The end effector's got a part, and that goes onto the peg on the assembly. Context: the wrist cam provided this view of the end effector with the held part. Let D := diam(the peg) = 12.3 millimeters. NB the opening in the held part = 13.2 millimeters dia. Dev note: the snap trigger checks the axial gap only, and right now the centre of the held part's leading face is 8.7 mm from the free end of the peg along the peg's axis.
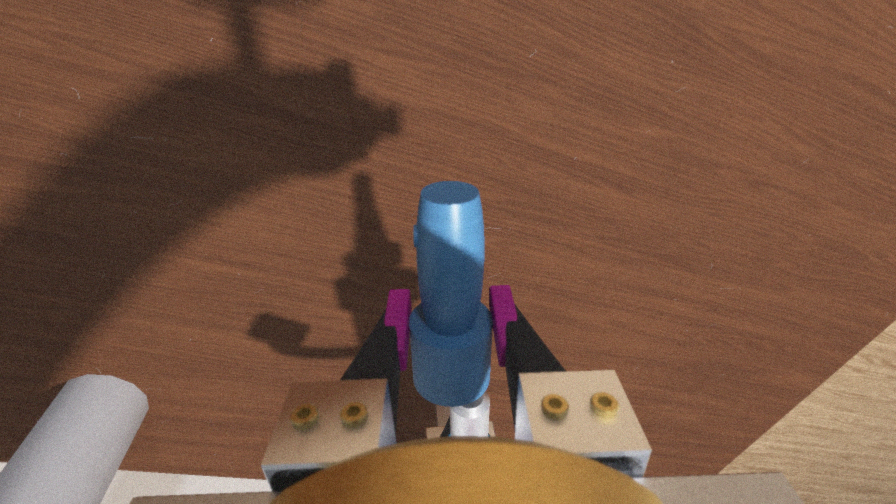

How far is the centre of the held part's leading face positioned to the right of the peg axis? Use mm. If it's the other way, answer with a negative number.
-5.3

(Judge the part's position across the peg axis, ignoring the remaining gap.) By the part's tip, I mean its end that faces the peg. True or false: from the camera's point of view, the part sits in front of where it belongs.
False

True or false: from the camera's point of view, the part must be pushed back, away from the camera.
False

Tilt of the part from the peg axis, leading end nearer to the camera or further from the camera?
nearer

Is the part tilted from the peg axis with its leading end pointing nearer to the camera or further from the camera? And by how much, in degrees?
nearer, 5 degrees

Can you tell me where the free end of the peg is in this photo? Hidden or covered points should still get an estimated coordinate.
(469, 396)

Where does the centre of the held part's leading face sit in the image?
(451, 376)

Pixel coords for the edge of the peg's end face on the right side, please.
(483, 396)

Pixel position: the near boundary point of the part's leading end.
(451, 407)

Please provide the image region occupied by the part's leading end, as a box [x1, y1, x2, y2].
[413, 348, 489, 407]

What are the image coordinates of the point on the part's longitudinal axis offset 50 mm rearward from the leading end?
(450, 222)

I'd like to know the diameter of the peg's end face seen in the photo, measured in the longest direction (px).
28 px

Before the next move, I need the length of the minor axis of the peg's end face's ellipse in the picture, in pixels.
23 px

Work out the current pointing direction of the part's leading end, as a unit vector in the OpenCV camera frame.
[0.01, 0.85, 0.53]

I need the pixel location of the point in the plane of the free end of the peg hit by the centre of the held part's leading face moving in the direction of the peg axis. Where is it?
(452, 394)

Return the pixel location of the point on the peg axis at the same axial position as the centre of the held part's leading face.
(469, 378)

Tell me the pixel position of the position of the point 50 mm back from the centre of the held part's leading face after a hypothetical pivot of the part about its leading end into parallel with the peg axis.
(447, 232)
